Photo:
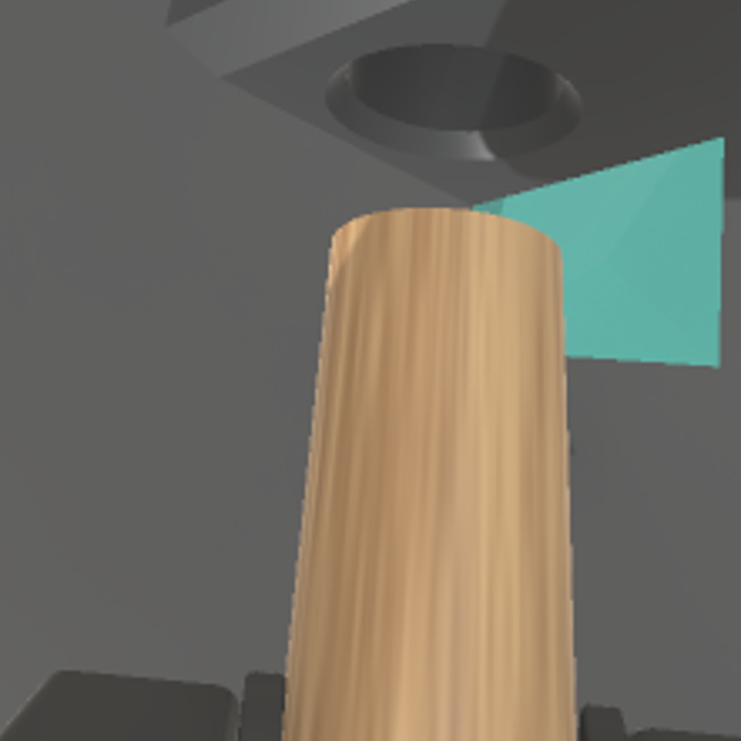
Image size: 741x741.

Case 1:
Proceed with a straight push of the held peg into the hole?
Yes. It's lined up and straight, so slide it straight in.
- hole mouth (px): [452, 106]
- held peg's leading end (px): [446, 252]
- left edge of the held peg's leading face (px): [332, 245]
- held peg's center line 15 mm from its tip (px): [429, 679]
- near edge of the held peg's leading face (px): [448, 208]
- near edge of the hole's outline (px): [455, 55]
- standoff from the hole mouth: 7 mm
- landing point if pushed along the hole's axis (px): [452, 105]
